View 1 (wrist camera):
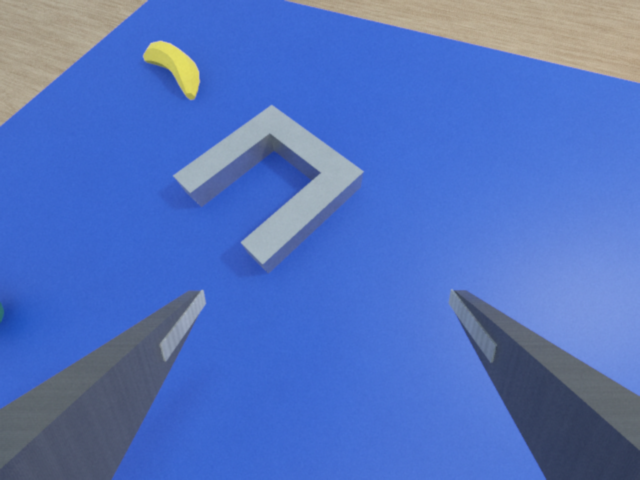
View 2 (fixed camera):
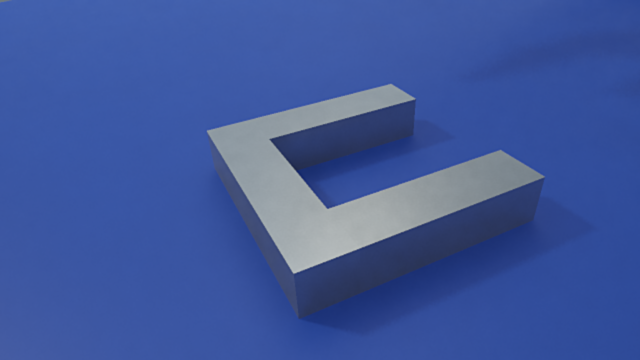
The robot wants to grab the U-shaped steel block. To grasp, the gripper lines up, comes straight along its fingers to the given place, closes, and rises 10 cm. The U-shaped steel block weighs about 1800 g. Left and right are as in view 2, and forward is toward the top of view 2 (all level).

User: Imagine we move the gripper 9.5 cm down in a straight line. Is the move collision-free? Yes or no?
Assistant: Yes
